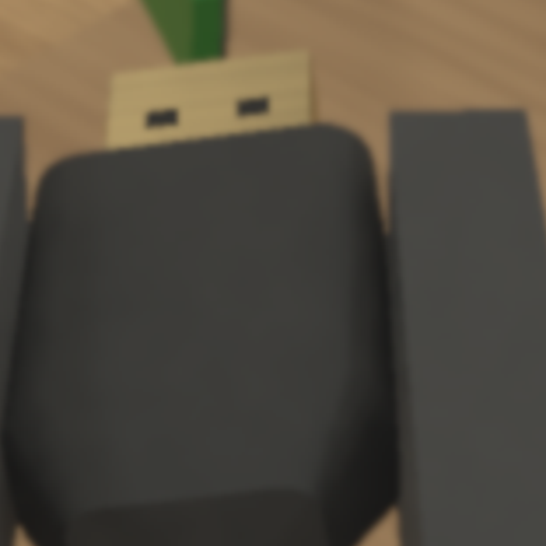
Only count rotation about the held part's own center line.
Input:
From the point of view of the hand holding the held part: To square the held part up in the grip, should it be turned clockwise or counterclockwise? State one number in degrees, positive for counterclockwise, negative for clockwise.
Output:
-8
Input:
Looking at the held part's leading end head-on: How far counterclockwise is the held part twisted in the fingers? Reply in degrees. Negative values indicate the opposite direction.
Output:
-8
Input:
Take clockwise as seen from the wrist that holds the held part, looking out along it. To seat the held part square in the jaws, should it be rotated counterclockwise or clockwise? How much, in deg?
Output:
8 degrees clockwise
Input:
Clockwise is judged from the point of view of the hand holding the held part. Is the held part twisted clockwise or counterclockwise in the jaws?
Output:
counterclockwise
